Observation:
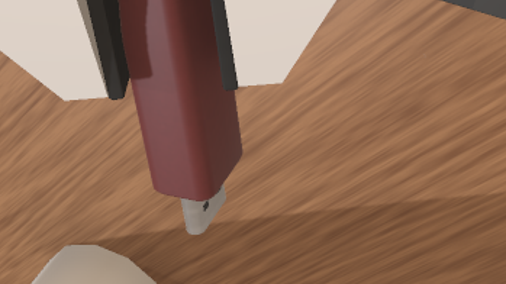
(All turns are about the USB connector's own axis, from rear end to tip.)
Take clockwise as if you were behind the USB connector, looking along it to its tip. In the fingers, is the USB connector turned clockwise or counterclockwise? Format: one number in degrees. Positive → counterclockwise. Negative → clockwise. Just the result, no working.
-23
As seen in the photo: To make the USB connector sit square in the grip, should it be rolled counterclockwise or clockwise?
Counterclockwise
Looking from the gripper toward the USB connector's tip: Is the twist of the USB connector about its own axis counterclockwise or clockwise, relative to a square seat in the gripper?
Clockwise
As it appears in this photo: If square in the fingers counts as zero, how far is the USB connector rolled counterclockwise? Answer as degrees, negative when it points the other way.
-23
